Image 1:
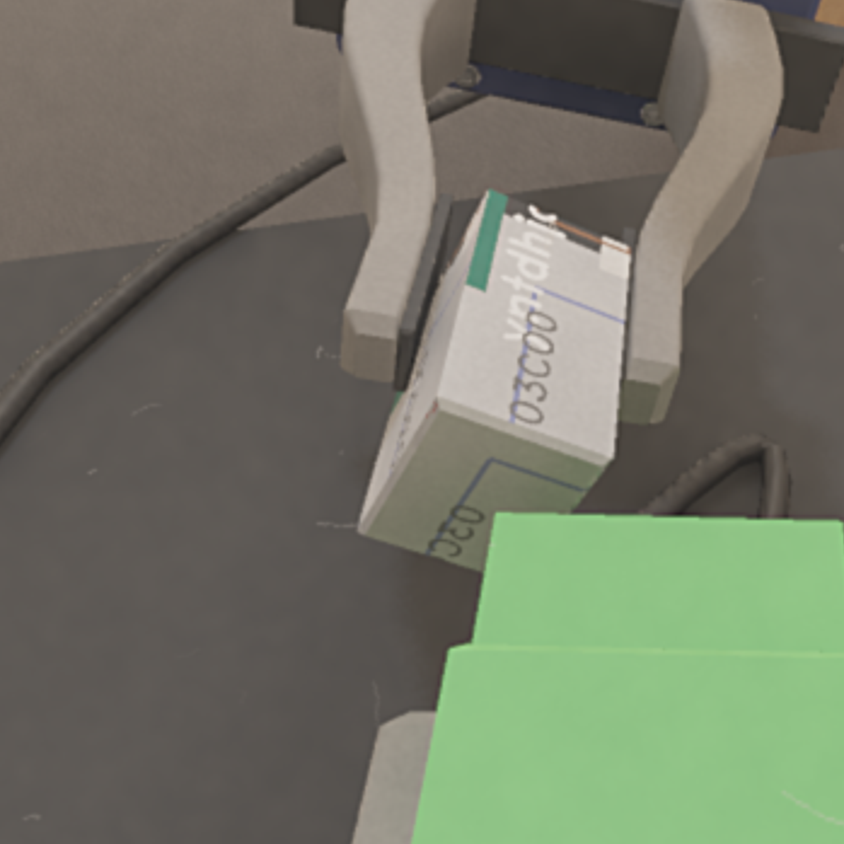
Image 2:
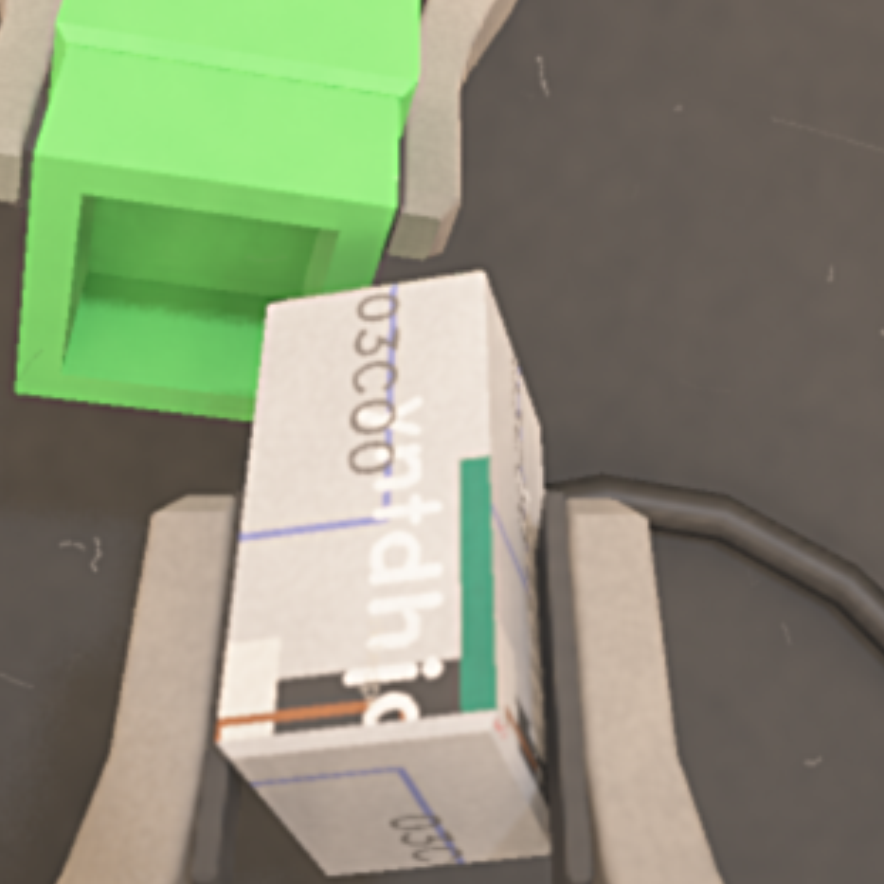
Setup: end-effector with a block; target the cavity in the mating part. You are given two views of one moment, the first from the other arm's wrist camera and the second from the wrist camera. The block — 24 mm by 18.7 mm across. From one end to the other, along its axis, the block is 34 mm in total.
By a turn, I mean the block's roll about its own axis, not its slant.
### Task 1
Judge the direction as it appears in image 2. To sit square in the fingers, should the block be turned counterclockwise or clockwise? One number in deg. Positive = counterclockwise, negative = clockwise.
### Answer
-15
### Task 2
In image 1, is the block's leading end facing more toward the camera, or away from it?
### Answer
Toward
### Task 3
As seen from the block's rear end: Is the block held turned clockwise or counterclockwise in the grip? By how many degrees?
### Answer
15° counterclockwise
